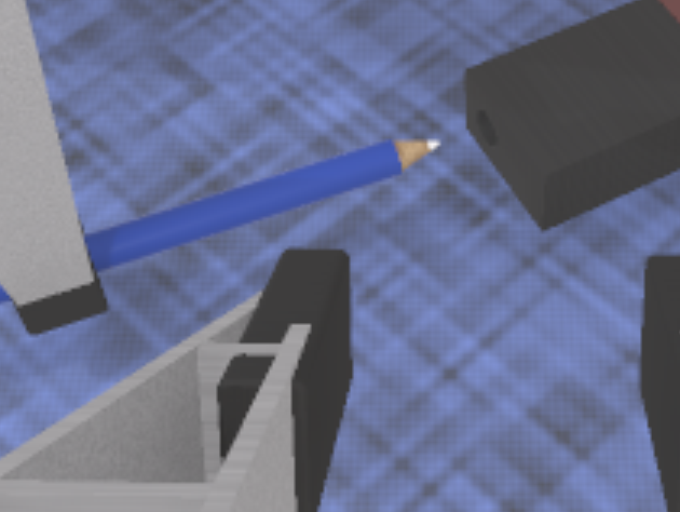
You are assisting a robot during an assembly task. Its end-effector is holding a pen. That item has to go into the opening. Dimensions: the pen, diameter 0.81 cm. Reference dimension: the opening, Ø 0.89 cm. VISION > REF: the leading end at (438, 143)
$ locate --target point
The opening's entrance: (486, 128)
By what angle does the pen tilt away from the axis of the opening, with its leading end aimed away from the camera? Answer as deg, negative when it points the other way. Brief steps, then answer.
If it were straight, the pen would be seen about 73° from end-on
It's seen about 77° from end-on
Its rear end leans 77 - 73 = 4° further from the camera, so its leading end points nearer to the camera
Answer: -4
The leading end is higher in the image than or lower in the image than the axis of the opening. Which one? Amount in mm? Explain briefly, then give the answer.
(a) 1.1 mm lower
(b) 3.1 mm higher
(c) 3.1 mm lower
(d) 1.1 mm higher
Leading end at (438, 143), opening at (486, 128)
Gap along the axis ≈ 12.0 mm
Pushed straight in, it lands at (487, 122)
Its miss has a component of 5.0 px toward the top of the picture
Scale that way ≈ 4.63 px/mm
Offset = 5.0 / 4.63 = 1.1 mm
Answer: d
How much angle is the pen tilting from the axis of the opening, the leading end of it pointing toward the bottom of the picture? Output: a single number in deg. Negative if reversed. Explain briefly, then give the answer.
Leading end at (438, 143)
50 mm back along its center line: (213, 214)
If it were straight, that would be at (222, 234)
The difference has a component of 21.8 px toward the top of the picture
At about 4.92 px/mm, that's 21.8 / 4.92 = 4.4 mm
Its rear end leans asin(4.4 / 50) = 5° that way, so its leading end points toward the bottom of the picture
Answer: 5
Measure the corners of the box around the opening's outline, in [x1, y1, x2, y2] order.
[477, 109, 496, 147]
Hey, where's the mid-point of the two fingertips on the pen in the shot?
(57, 281)
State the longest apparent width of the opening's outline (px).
41 px
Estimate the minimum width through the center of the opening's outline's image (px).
13 px
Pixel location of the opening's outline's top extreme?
(478, 109)
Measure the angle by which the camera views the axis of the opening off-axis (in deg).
71°
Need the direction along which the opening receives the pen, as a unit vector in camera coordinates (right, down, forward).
[0.87, -0.40, 0.28]
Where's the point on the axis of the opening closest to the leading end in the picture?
(438, 148)
